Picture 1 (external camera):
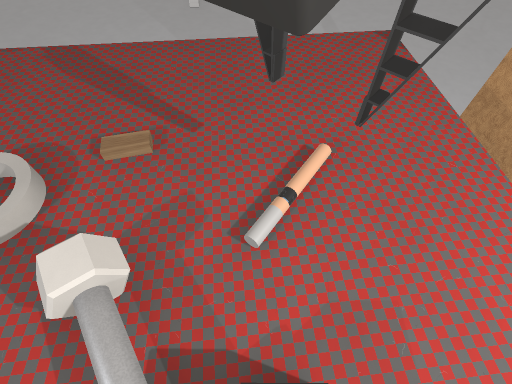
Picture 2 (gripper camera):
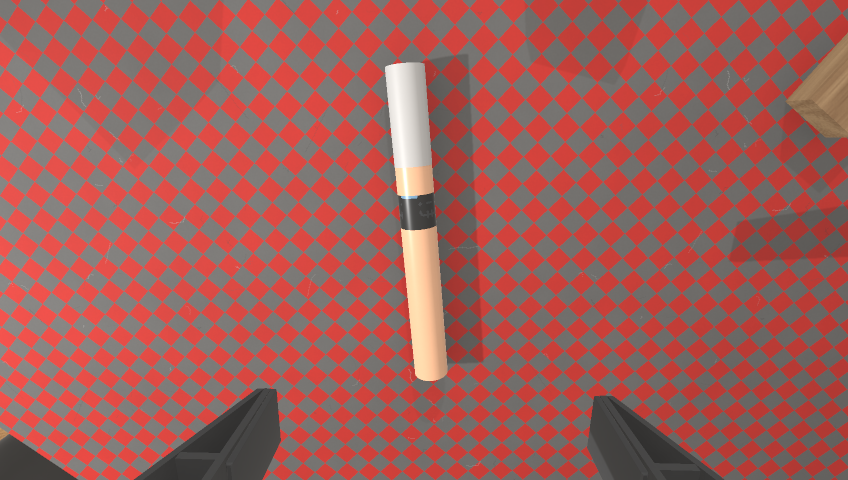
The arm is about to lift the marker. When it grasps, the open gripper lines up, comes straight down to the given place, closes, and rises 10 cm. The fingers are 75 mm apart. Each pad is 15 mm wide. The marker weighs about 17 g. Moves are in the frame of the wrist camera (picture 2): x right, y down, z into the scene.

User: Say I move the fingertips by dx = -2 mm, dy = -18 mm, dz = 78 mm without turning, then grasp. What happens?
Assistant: The fingers miss it, and close on air.

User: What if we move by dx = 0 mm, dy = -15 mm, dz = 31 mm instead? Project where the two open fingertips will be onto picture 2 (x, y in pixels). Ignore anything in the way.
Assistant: (313, 325) and (550, 330)

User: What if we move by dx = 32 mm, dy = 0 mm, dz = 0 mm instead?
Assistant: (412, 415) and (723, 422)

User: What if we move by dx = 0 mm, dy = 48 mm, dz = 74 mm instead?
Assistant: (340, 455) and (519, 459)
